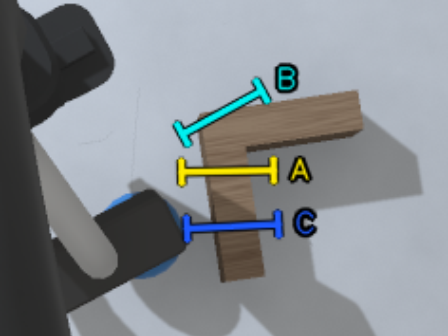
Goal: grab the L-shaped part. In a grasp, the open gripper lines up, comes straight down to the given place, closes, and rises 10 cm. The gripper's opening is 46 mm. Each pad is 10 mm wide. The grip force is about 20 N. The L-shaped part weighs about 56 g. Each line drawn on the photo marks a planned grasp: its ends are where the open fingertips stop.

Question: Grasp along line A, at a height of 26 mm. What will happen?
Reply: It's held firmly, and lifts cleanly.
